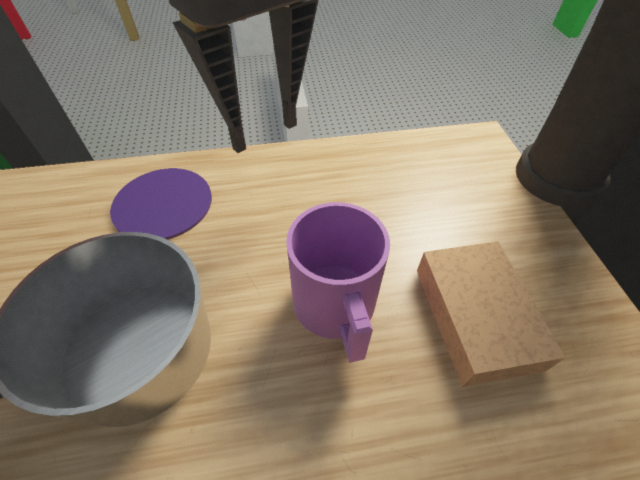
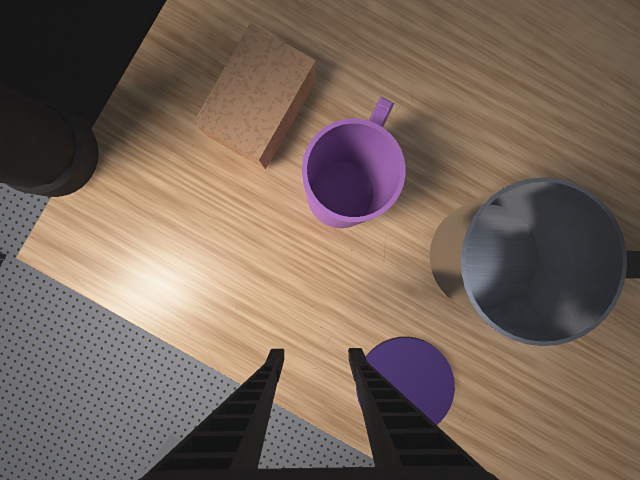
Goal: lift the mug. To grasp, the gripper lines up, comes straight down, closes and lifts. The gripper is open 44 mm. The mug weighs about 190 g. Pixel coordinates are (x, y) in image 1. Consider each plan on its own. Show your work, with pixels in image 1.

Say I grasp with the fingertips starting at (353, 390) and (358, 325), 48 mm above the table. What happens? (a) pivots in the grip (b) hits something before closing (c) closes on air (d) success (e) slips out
Way in: a finger hits the mug at (358, 295).
Answer: b

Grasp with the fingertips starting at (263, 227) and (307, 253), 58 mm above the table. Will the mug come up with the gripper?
Way in: clear.
The fingers overlap it by 27 mm from their tips.
Width at the pads: 3 mm
Once gripped, the pads press on it head-on.
Weight: about 190 g
Center of mass: (337, 283), 39 mm horizontally from the middle of where it's gripped
The pads can hold that.
Answer: Yes.

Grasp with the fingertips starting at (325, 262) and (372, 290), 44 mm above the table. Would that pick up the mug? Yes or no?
Way in: a finger hits the mug at (382, 266).
Answer: No

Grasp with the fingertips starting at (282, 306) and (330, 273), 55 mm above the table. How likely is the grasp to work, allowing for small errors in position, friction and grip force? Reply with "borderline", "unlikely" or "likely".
Way in: clear.
The fingers overlap it by 30 mm from their tips.
Width at the pads: 4 mm
Once gripped, the pads press on it head-on.
Weight: about 190 g
Center of mass: (337, 283), 31 mm horizontally from the middle of where it's gripped
The pads can hold that.
Answer: likely

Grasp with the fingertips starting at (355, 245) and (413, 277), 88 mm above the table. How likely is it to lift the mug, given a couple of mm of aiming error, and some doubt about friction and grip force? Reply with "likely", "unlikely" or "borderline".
Way in: clear.
Between the pads: nothing. They close 3 mm short of it.
Answer: unlikely
